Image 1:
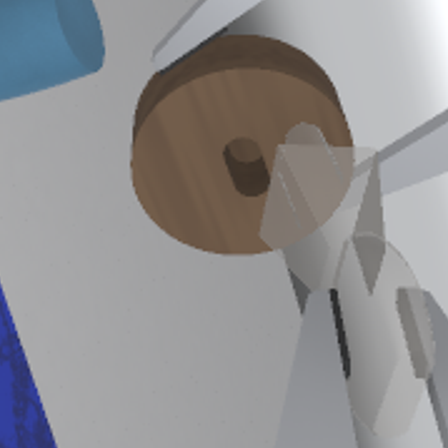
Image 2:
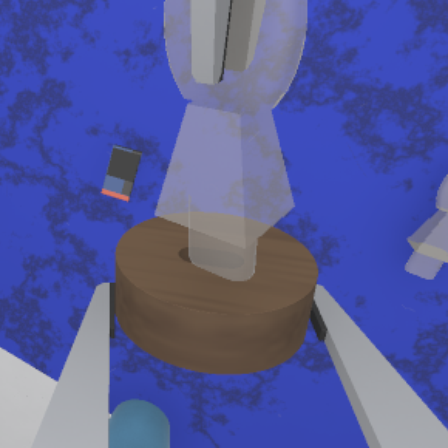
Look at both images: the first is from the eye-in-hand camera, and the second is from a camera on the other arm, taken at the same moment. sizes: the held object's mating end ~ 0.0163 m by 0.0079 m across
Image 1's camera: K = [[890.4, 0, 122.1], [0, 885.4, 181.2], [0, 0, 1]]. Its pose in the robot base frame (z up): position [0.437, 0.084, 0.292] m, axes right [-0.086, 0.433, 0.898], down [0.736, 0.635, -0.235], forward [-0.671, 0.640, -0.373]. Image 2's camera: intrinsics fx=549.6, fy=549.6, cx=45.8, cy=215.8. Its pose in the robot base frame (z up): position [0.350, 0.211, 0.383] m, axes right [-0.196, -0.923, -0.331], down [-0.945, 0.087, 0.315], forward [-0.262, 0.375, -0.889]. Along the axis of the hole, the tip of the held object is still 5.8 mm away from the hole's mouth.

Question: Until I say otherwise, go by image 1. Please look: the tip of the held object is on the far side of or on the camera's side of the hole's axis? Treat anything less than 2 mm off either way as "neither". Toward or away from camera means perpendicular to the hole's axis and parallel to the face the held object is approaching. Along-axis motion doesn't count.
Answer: Camera's side
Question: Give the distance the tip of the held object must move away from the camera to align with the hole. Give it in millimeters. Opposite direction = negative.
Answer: 5.1
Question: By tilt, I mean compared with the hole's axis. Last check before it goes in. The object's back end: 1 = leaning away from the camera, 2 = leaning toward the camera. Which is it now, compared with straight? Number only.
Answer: 1
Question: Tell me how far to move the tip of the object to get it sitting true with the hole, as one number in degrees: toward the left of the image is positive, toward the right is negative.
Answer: -6°
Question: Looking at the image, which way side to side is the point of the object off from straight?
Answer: Left
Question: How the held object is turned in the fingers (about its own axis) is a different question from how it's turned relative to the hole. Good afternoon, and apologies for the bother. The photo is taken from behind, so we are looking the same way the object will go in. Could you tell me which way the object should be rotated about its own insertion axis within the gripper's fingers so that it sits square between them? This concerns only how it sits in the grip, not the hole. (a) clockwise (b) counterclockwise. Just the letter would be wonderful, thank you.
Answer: b
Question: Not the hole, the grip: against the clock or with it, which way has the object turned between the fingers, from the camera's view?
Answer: with
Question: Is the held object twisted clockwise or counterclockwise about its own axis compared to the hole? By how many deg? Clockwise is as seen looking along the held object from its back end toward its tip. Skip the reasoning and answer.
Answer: Clockwise, 26°
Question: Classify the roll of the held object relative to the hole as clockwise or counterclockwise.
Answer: Clockwise
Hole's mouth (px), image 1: (247, 167)
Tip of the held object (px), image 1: (299, 153)
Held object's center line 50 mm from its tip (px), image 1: (363, 304)
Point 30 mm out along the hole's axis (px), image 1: (257, 246)
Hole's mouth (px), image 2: (210, 257)
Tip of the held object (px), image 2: (221, 265)
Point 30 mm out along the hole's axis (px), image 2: (221, 151)
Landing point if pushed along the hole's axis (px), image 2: (218, 285)
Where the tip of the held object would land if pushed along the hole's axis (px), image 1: (296, 140)
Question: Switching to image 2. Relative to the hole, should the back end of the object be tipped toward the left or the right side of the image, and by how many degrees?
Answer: Toward the right side, 3 degrees
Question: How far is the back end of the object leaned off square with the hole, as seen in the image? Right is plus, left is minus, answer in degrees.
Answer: -3°
